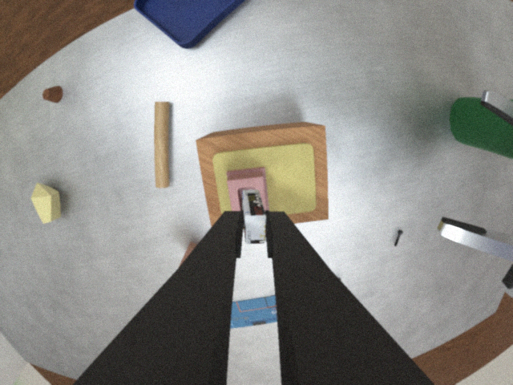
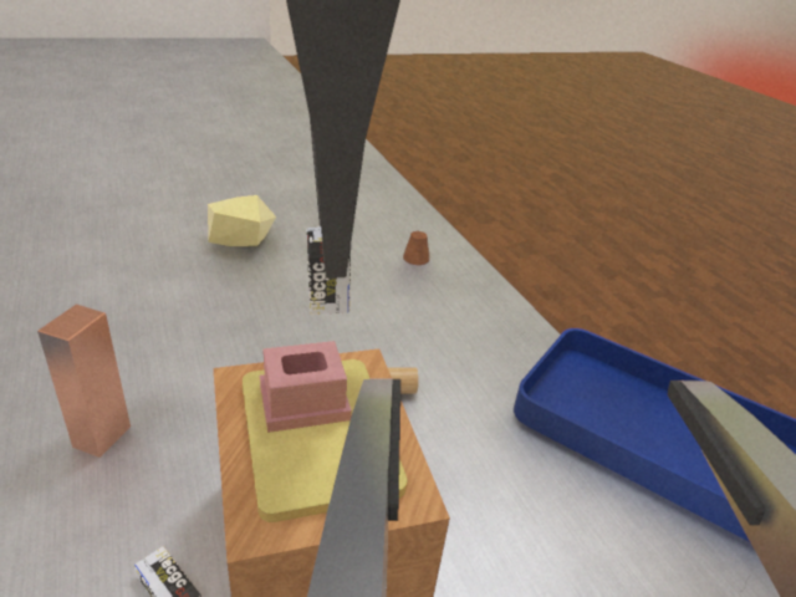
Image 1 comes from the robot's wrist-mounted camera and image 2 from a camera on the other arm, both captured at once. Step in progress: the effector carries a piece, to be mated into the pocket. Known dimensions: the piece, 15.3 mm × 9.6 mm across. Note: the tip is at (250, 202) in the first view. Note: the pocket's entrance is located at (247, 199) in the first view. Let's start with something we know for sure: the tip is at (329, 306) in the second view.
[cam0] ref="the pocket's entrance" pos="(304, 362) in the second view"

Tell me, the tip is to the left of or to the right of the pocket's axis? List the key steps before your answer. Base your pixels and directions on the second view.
Tip at (329, 306), pocket at (304, 362)
Gap along the axis ≈ 30.4 mm
Pushed straight in, it lands at (327, 366)
Its miss has a component of 23.5 px to the right
Scale that way ≈ 2.42 px/mm
Offset = 23.5 / 2.42 = 9.7 mm
=> Right
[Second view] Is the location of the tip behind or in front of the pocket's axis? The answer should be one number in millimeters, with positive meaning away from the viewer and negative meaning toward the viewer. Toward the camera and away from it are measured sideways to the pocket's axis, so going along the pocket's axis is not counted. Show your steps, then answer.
The second view: tip at (329, 306), pocket at (304, 362)
The first view: tip at (250, 202), pocket at (247, 199)
Let g be the gap along the axis, d the offset away from the second view's camera, and s the offset to the right in the second view
s ≈ 9.7 mm
In the second view it looks 21.7 mm out along the axis: 0.77 g + 0.64 d - 0.02 s = 21.7
In the first view it looks 1.9 mm across the axis (right is positive): -1.0 d - 0.02 s = 1.9
Solving: g = 30.2 mm, d = -2.1 mm
=> -2.1
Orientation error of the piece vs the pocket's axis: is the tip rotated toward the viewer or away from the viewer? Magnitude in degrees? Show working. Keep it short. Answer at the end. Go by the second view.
If it were straight, the piece would be seen about 55° from end-on
It's seen about 50° from end-on
Its tail end leans 55 - 50 = 5° toward the viewer, so its tip points away from the viewer
=> Away, 5 deg
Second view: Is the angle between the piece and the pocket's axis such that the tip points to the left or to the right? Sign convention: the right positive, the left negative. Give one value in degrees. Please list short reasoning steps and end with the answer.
Tip at (329, 306)
10 mm back along its center line: (329, 285)
If it were straight, that would be at (329, 284)
The difference has a component of 0.7 px to the left
At about 2.65 px/mm, that's 0.7 / 2.65 = 0.3 mm
Its tail end leans asin(0.3 / 10) = 2° that way, so its tip points to the right
=> 2
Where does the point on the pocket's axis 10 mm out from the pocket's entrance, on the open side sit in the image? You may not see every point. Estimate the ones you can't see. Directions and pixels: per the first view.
(247, 204)
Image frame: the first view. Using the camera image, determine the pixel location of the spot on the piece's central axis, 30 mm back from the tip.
(254, 226)
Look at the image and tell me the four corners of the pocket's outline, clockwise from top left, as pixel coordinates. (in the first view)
(237, 188), (255, 186), (258, 210), (240, 212)
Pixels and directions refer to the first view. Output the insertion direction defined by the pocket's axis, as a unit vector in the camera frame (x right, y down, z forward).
[0.00, -0.31, 0.95]
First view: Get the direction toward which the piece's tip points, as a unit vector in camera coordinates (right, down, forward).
[-0.08, -0.34, 0.93]
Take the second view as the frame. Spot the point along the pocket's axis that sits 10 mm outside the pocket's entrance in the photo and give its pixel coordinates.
(304, 344)
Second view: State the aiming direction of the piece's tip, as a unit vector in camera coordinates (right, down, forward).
[-0.06, 0.78, 0.63]
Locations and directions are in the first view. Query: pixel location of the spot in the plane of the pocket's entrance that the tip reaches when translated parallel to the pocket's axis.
(251, 186)
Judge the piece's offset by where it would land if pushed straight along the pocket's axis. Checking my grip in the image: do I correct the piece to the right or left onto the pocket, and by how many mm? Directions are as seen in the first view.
Left, 2.1 mm
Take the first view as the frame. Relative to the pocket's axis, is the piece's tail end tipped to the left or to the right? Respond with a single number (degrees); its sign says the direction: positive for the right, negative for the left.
5
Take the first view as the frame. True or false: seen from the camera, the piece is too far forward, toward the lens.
True
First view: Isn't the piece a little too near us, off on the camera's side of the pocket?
Yes
